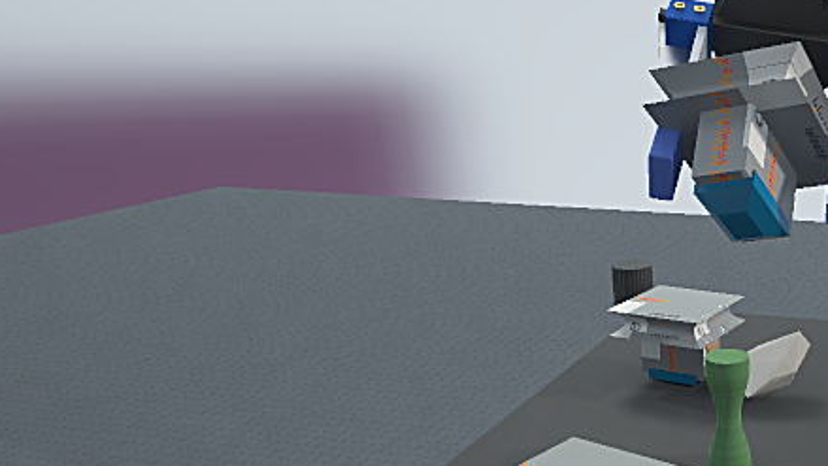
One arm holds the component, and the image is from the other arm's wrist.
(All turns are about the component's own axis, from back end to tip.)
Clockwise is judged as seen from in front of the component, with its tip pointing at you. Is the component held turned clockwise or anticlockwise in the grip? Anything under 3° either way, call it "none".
anticlockwise
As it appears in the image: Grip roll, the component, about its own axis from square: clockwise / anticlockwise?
anticlockwise
